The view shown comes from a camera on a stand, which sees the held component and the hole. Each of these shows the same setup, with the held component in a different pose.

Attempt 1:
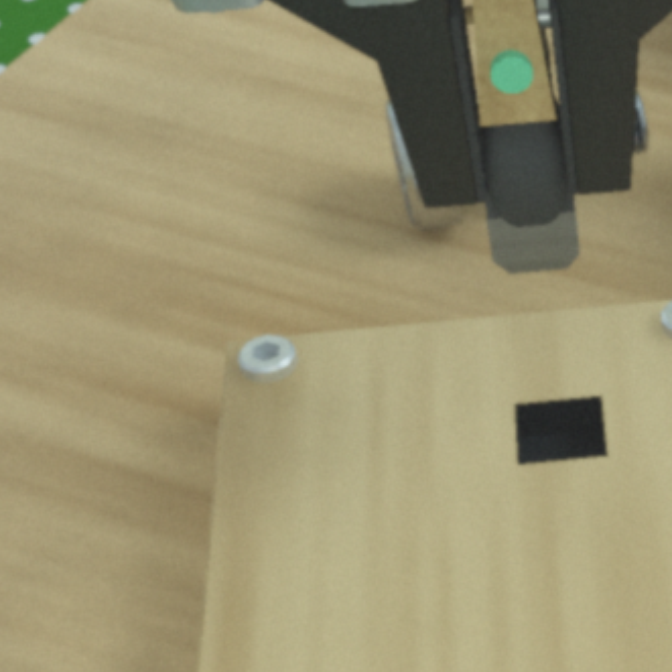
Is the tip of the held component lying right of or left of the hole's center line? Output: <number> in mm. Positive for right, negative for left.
0.0
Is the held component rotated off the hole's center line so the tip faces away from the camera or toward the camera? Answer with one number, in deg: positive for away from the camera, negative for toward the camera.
0
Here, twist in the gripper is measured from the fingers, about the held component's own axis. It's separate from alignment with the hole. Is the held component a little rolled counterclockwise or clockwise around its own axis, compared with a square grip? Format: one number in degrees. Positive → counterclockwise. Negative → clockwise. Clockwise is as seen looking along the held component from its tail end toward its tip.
0
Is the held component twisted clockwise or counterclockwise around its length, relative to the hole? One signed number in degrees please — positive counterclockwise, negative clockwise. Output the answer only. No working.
0
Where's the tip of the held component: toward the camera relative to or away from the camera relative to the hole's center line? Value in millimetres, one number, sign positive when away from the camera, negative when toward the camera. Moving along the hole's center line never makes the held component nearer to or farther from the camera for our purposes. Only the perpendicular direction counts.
0.0

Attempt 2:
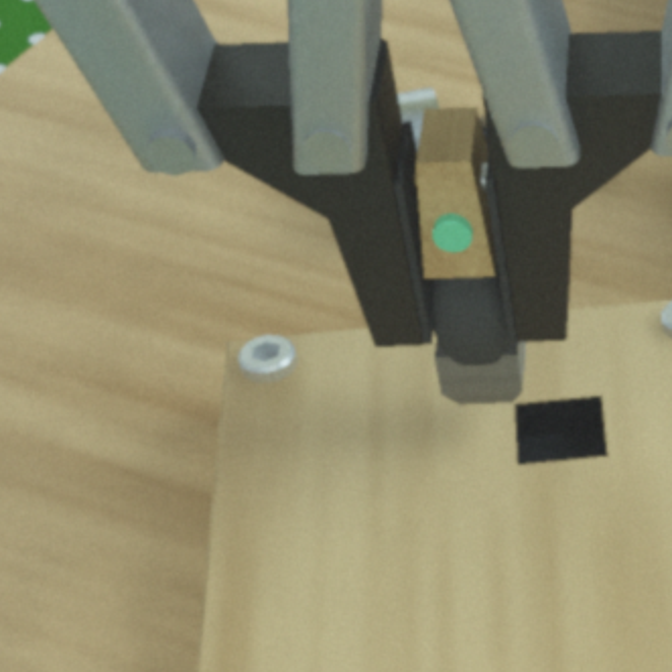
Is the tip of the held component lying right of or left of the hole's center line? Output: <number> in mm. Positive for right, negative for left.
-7.5
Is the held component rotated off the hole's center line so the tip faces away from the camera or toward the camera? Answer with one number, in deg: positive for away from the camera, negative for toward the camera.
0
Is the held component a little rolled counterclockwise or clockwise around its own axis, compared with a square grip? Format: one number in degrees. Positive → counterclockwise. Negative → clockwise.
0
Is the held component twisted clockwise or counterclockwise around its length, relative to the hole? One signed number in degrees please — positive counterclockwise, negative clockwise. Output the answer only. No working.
-5
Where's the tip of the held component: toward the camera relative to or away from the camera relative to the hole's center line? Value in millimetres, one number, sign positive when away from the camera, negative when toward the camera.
2.2

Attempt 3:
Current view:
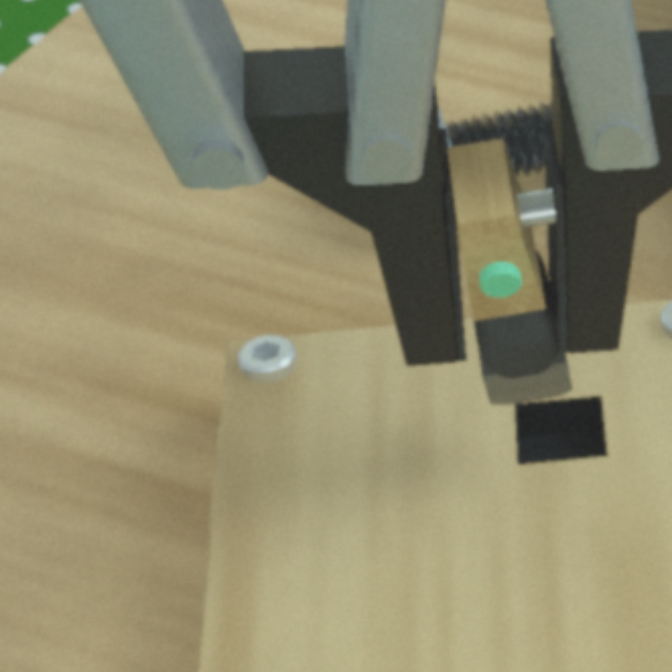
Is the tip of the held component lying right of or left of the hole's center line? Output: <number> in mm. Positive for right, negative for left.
-2.6
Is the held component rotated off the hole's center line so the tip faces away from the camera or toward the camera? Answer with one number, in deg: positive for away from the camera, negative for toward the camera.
14
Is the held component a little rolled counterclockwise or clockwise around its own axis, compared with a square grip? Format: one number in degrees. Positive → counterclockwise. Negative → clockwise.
1
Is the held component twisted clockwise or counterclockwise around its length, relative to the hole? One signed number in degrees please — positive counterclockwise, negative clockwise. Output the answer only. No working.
3
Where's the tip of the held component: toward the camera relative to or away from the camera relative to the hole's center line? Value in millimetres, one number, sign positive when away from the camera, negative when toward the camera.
-3.2

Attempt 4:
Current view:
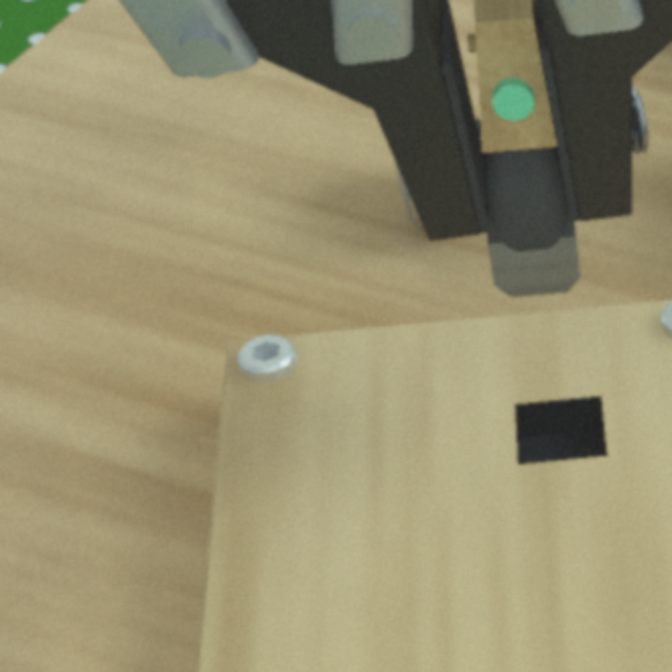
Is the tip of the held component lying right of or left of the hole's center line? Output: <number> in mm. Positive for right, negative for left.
-0.3
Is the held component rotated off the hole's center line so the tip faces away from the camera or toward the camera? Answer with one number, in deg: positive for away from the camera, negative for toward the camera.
0
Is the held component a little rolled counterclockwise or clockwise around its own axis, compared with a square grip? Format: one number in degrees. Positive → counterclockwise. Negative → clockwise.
0
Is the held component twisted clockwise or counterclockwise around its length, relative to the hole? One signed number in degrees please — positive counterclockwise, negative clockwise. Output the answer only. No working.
0
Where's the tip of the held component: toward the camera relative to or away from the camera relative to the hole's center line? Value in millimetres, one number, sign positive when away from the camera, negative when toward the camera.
-0.1

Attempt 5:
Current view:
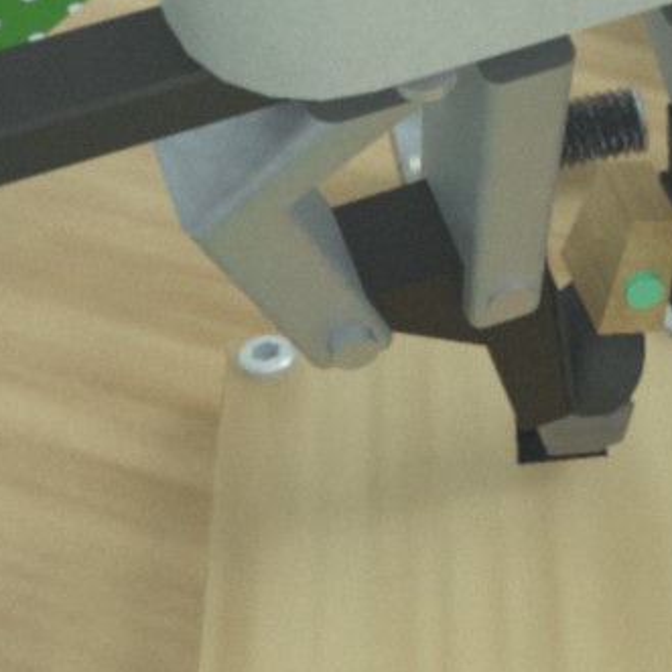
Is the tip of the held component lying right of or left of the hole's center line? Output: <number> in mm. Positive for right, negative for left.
0.5
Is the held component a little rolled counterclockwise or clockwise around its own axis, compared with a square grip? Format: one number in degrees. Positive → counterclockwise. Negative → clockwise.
-1
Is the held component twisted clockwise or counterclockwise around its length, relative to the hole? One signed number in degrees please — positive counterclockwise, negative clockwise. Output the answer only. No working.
16
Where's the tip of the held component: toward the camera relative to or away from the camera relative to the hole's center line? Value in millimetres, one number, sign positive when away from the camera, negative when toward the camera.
-6.2

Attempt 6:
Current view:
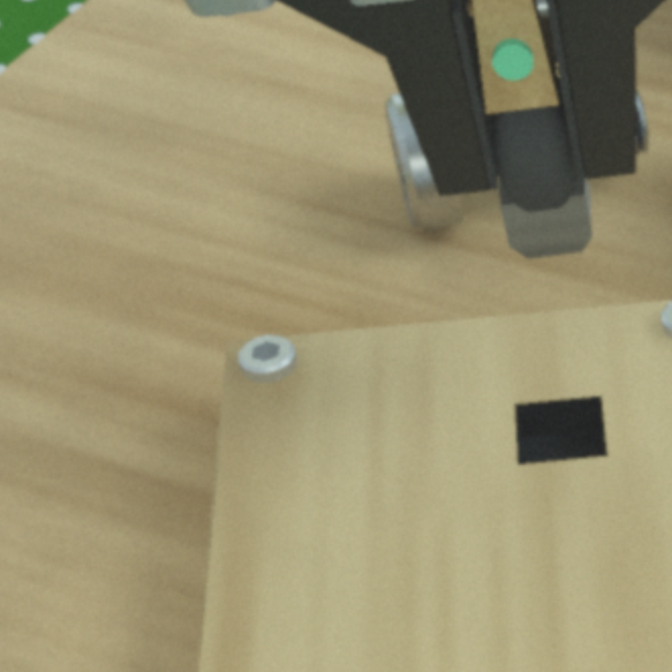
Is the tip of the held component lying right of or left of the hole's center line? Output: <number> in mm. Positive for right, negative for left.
2.0
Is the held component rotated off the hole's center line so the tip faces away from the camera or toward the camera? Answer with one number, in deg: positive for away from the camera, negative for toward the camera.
-2
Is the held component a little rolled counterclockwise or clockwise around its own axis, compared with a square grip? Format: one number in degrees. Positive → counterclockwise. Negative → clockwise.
0
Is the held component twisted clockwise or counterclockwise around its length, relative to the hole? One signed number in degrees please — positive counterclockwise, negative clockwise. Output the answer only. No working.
-1
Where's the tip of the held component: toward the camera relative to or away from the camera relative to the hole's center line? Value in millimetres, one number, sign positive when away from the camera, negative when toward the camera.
7.2

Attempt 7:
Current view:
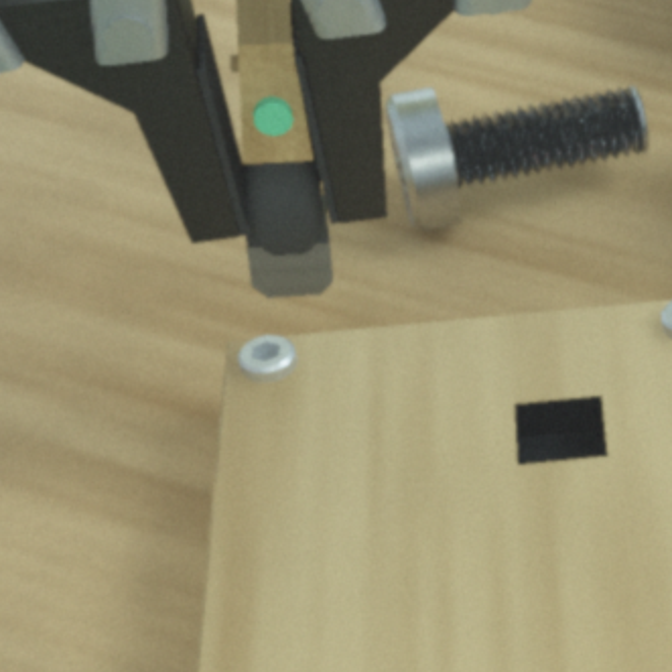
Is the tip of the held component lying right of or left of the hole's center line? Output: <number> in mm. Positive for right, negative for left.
-27.0
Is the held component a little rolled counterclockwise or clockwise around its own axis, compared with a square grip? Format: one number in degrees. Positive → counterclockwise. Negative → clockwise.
0
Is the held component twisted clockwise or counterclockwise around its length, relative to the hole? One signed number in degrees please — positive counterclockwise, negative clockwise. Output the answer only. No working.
5
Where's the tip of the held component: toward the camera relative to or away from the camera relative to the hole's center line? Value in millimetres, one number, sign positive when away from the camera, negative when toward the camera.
20.3
